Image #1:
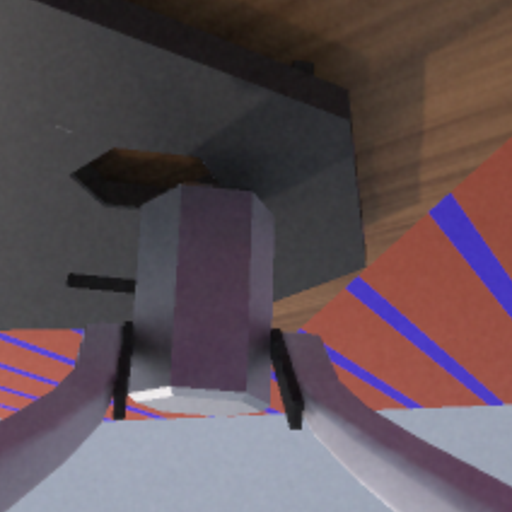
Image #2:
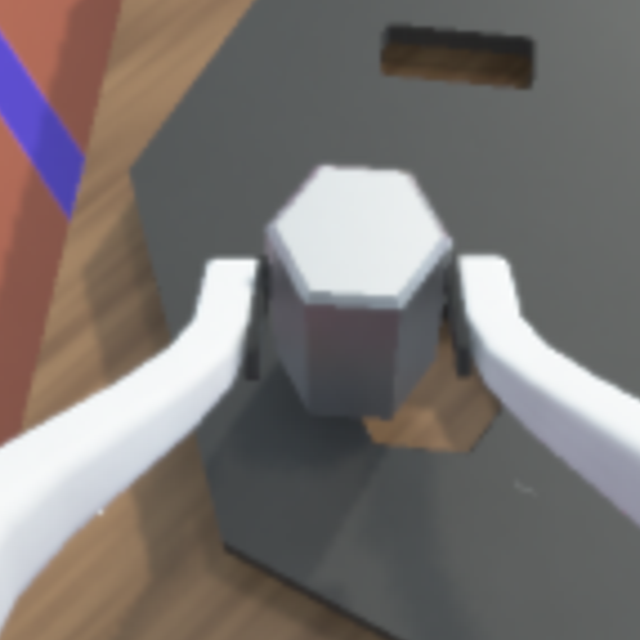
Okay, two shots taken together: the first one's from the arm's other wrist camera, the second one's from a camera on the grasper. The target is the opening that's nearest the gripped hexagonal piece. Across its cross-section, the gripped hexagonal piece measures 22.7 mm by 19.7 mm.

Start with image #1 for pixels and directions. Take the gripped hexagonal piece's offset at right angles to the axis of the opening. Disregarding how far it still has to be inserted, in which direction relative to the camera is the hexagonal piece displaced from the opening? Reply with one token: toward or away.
away
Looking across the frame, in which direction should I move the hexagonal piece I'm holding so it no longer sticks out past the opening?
To the left.
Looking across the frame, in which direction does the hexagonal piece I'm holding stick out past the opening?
To the right.
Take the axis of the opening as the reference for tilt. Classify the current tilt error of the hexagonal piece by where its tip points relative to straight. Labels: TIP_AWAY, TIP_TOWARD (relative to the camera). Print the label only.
TIP_TOWARD
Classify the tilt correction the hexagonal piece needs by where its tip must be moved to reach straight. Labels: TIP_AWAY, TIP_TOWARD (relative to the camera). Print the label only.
TIP_AWAY
